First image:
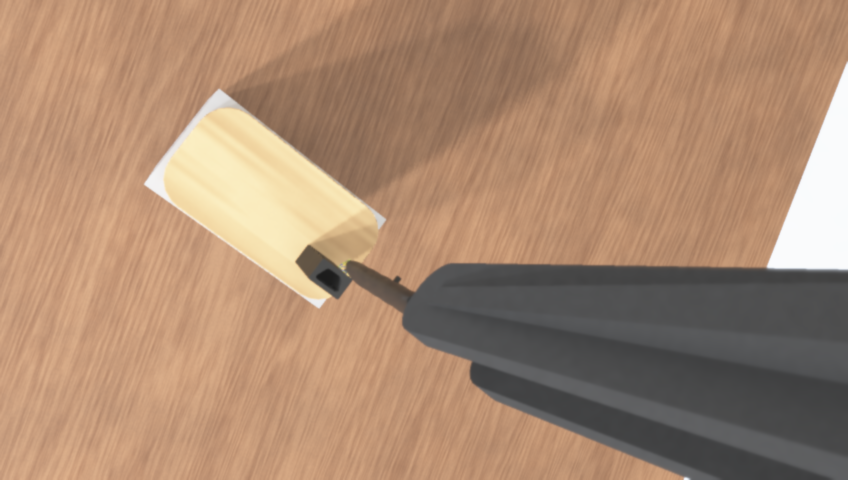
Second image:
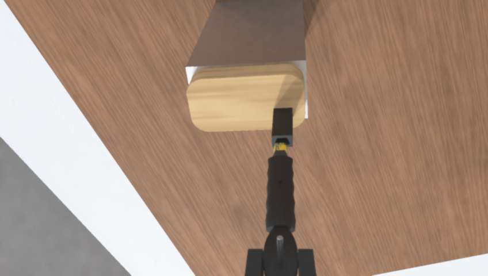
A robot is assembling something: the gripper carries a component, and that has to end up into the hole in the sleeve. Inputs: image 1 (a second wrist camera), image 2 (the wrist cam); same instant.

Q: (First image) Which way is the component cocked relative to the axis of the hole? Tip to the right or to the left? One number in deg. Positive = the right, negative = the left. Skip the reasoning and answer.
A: -3
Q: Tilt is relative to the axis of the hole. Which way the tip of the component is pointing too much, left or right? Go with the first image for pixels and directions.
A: It points too much to the left.
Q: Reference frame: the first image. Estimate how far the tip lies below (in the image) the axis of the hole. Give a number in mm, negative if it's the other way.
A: -4
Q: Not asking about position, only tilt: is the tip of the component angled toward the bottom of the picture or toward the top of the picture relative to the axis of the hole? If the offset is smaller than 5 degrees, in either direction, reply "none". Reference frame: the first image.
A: none
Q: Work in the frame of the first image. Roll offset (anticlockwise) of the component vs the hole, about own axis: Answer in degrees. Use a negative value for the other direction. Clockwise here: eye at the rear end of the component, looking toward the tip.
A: -2
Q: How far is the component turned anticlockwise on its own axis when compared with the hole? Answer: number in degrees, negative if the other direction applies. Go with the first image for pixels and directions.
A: -2
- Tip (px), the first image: (351, 269)
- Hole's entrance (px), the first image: (330, 279)
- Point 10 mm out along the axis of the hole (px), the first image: (338, 286)
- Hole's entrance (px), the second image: (282, 141)
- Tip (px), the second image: (280, 145)
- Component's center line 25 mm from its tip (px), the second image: (280, 179)
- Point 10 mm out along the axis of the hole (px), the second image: (281, 154)
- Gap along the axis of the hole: 11 mm
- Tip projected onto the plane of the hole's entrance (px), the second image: (280, 131)
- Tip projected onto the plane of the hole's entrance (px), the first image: (342, 261)
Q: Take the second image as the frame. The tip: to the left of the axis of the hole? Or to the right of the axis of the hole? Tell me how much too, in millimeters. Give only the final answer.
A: Left, 1 mm
